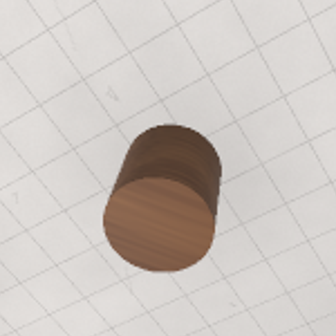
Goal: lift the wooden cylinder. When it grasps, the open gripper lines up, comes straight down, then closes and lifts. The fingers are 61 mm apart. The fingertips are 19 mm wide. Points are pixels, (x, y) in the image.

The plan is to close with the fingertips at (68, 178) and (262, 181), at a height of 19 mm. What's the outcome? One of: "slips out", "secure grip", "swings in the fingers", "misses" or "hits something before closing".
secure grip
